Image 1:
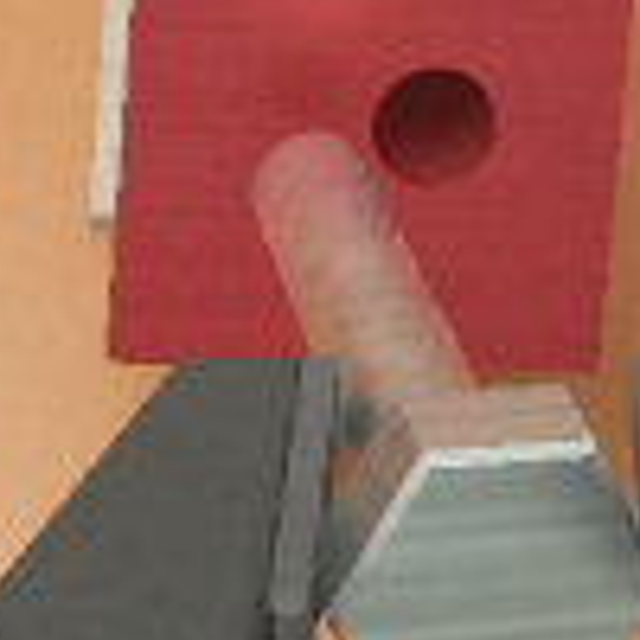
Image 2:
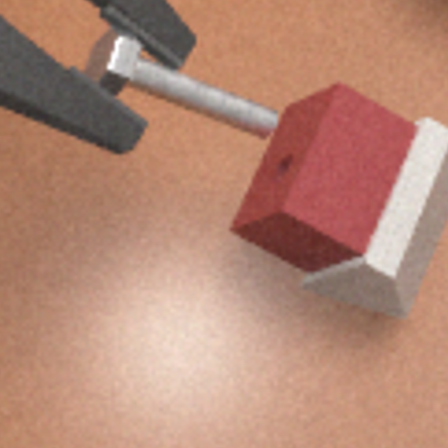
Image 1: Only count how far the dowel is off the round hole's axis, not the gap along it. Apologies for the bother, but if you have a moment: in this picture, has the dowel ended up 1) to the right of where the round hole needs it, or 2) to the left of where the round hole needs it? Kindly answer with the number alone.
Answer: 2
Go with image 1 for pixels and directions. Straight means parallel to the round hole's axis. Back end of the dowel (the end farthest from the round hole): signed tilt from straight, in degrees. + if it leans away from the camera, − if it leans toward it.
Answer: -4°
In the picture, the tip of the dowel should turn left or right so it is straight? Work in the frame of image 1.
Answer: right
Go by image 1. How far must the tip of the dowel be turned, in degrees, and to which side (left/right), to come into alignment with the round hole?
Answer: 10 degrees, right
